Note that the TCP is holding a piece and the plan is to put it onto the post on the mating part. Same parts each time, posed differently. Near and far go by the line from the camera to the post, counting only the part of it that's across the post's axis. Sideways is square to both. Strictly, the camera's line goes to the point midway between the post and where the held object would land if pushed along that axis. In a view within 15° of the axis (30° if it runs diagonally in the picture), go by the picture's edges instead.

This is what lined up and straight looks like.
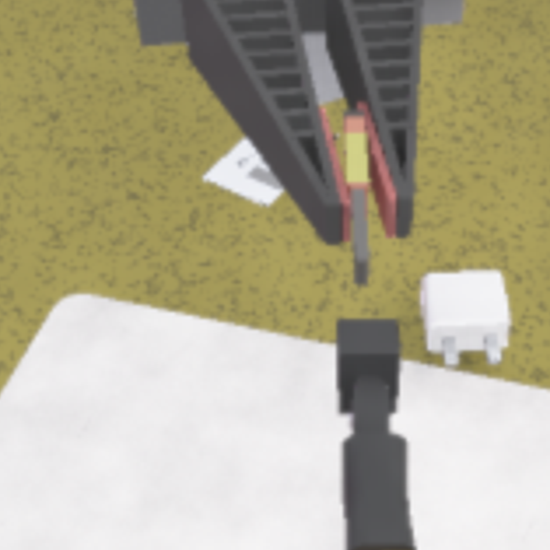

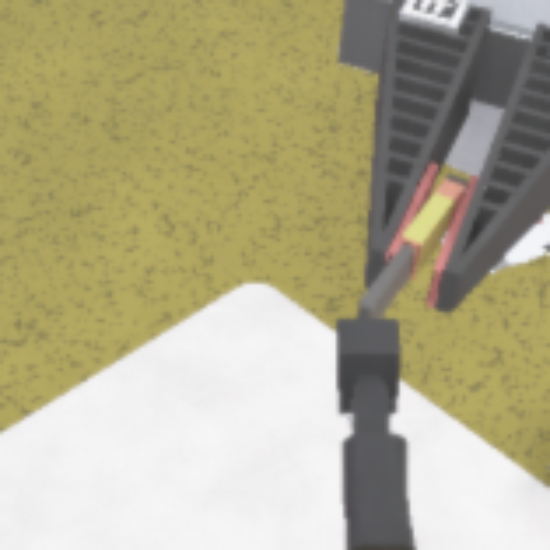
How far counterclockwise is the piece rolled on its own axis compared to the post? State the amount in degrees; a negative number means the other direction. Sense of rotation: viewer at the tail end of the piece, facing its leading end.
6

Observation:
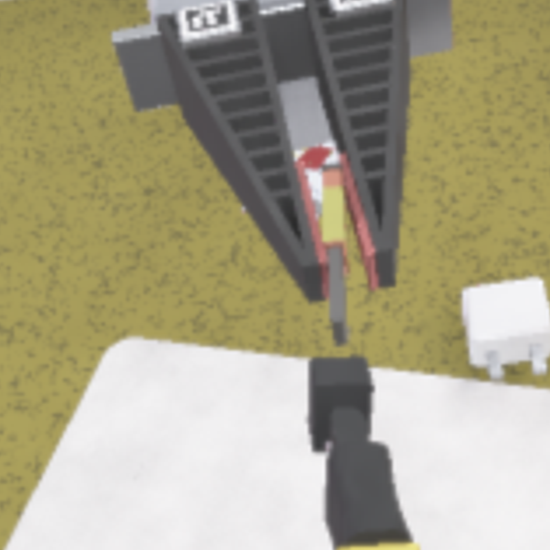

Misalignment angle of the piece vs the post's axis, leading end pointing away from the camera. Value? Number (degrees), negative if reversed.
12

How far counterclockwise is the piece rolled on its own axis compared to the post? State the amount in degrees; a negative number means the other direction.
-10

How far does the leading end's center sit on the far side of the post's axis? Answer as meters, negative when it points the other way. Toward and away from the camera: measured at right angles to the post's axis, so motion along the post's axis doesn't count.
0.0046

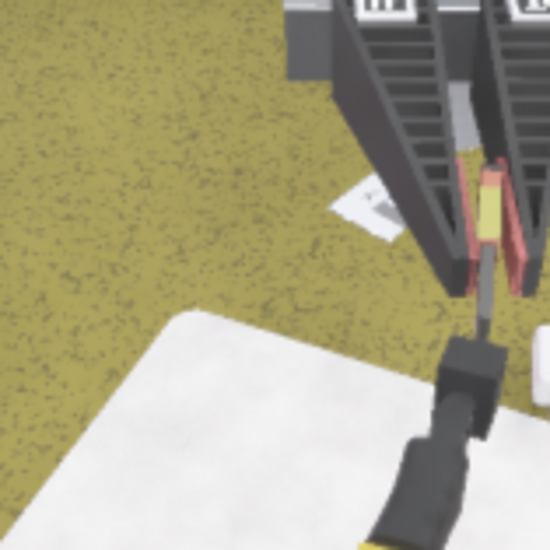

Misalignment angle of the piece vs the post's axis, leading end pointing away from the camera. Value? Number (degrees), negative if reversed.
3

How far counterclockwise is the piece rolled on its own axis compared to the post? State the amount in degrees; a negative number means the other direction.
0

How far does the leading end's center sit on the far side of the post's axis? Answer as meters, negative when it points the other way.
-0.0003

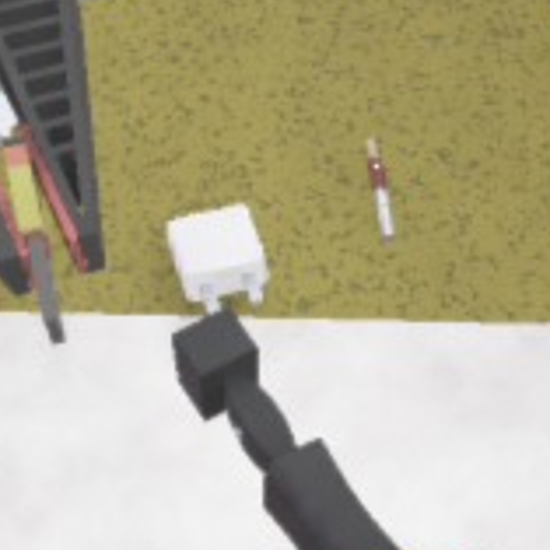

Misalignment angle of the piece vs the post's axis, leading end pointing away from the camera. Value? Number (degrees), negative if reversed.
-7

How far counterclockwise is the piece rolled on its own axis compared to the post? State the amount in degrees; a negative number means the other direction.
0

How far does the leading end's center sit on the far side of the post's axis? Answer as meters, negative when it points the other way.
-0.0153

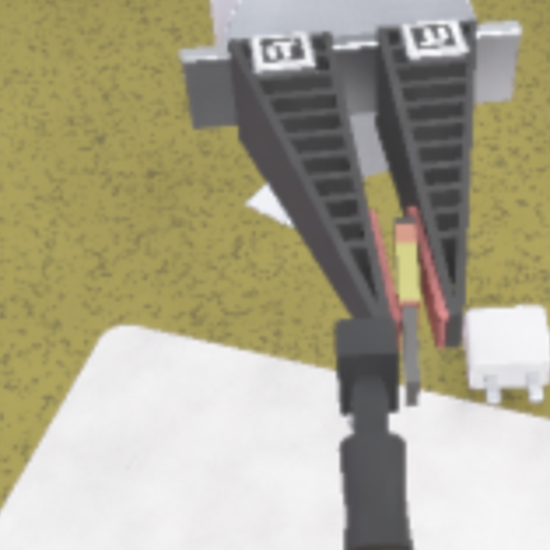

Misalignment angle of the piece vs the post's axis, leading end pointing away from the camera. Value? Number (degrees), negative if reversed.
2

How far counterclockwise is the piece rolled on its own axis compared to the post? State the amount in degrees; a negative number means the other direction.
2

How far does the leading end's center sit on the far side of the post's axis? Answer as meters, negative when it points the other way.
-0.0195

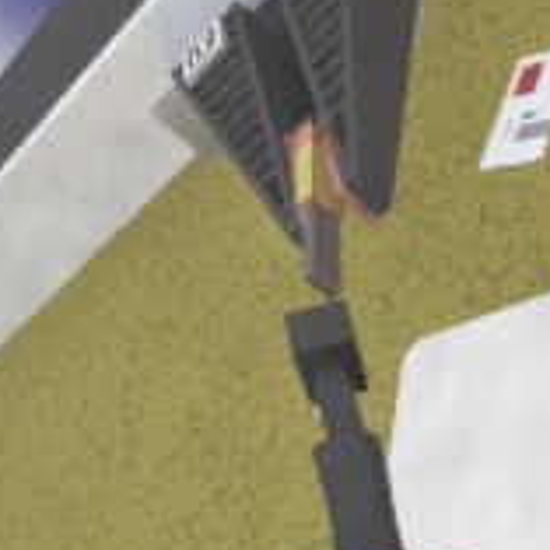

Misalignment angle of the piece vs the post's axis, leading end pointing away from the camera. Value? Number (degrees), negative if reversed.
-6

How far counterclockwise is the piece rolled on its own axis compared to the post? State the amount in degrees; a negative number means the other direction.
-32

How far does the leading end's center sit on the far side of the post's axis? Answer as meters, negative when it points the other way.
-0.0002

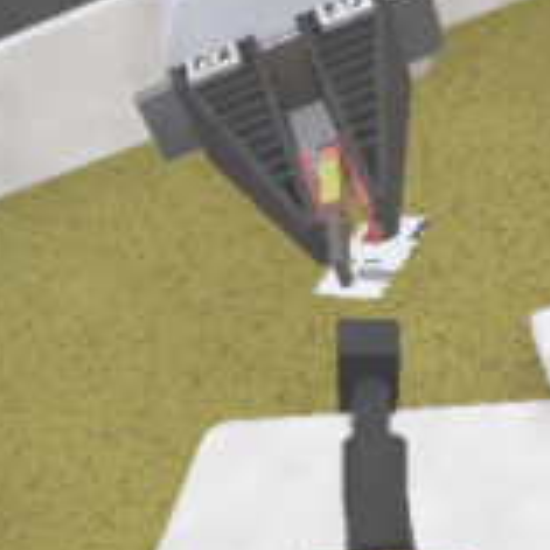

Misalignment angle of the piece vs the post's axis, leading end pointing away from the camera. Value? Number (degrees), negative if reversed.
-8

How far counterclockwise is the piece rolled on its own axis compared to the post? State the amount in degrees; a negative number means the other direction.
-19

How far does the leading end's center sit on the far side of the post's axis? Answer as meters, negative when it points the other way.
-0.0008
